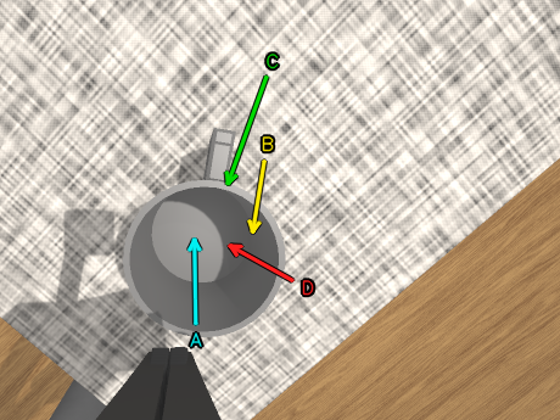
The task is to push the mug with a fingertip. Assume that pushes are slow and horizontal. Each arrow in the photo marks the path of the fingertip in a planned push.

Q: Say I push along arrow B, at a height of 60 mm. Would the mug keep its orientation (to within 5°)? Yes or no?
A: No
